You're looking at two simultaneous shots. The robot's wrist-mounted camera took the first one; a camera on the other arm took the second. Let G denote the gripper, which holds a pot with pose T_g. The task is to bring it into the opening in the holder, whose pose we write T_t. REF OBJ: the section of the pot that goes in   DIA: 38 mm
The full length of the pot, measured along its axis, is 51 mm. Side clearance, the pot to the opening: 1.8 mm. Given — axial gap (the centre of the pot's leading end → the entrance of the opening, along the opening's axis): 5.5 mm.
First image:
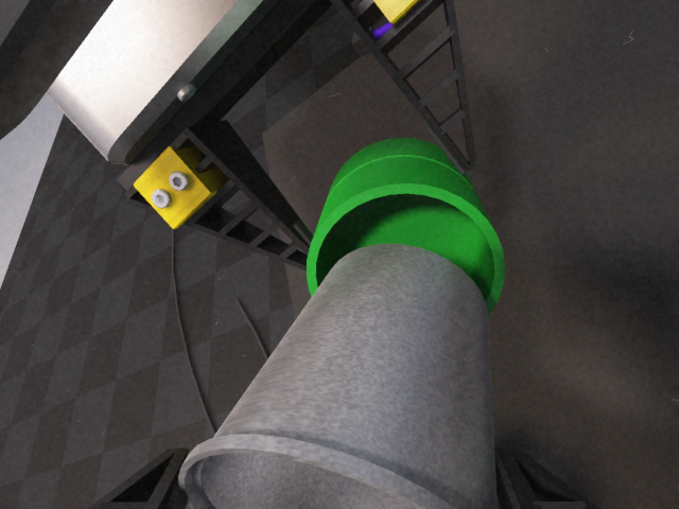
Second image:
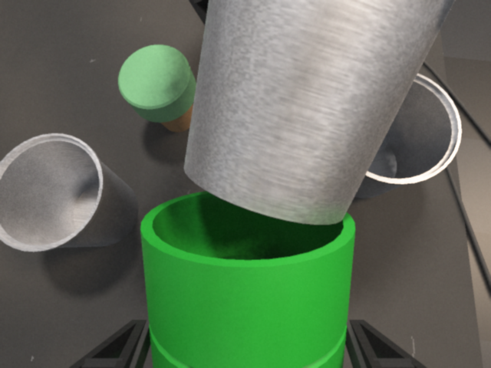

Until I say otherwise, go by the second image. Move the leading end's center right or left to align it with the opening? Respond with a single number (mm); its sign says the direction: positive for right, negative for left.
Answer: -3.7
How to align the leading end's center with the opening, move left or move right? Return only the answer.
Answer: left
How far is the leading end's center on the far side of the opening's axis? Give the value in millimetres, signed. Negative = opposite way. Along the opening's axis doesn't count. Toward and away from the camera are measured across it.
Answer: +4.3
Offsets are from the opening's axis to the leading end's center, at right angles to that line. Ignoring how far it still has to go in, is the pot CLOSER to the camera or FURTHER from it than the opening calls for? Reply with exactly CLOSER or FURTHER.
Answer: FURTHER
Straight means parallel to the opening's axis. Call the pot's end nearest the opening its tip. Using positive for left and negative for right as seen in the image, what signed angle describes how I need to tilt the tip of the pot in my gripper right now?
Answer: -16°
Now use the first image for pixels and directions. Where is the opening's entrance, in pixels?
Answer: x=403, y=277
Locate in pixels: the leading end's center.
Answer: x=402, y=310
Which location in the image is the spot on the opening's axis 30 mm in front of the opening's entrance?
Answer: x=407, y=362
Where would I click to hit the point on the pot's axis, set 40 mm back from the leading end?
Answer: x=352, y=477
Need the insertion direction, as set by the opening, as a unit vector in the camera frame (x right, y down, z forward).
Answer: [0.09, -0.45, 0.89]
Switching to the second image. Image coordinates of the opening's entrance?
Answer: x=247, y=215
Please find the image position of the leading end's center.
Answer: x=264, y=187
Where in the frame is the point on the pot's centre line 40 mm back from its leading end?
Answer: x=322, y=5
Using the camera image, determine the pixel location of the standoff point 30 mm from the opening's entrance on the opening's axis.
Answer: x=247, y=76
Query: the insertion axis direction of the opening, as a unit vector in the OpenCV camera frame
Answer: [0.00, 0.97, 0.25]
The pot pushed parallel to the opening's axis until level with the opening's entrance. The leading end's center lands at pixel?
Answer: x=264, y=209
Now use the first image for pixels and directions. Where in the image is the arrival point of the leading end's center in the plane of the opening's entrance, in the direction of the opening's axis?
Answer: x=401, y=297
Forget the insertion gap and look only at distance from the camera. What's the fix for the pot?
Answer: Move it toward the camera.
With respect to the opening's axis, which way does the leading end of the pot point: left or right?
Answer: right
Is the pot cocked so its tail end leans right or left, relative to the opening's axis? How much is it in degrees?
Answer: left, 13 degrees
